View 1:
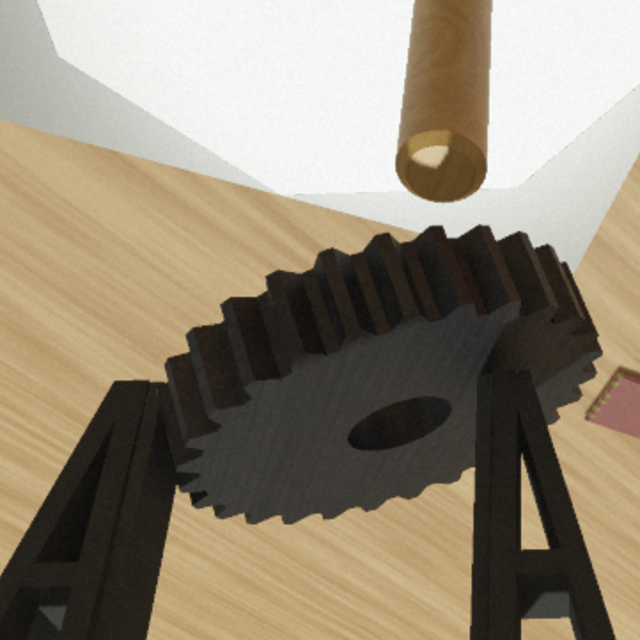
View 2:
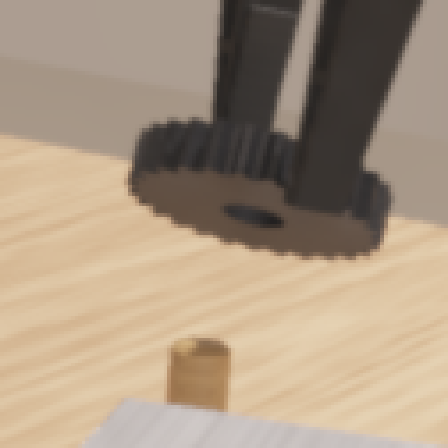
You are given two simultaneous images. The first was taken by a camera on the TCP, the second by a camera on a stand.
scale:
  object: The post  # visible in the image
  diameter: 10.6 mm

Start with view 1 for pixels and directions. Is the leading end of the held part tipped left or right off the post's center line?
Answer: Left
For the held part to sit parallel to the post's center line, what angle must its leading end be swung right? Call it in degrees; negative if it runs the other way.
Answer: 22.1
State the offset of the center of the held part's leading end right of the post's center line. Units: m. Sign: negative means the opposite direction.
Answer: -0.005
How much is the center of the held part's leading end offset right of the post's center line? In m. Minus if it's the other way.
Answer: -0.005
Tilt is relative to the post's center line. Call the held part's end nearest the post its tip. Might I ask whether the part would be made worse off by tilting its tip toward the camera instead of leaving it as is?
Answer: Yes
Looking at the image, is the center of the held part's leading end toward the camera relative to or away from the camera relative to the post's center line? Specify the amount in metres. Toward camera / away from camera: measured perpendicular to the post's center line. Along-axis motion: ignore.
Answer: 0.006 m away
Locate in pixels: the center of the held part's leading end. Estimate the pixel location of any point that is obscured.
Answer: (375, 352)
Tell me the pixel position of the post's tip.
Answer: (440, 174)
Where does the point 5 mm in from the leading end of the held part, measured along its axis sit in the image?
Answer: (389, 393)
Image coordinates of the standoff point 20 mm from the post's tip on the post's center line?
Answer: (431, 298)
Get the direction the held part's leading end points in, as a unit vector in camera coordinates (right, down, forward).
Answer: [-0.36, -0.83, 0.41]
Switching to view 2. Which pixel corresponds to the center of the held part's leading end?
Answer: (253, 216)
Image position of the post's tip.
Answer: (201, 342)
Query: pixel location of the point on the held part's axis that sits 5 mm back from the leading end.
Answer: (260, 188)
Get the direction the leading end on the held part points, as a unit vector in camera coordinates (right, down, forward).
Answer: [-0.23, 0.91, -0.35]
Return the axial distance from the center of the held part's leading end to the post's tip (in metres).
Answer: 0.023
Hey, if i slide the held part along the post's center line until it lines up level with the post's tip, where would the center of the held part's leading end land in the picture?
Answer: (241, 350)
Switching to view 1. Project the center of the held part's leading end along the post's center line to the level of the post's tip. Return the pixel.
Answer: (391, 209)
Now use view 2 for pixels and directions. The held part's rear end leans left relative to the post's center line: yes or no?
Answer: No
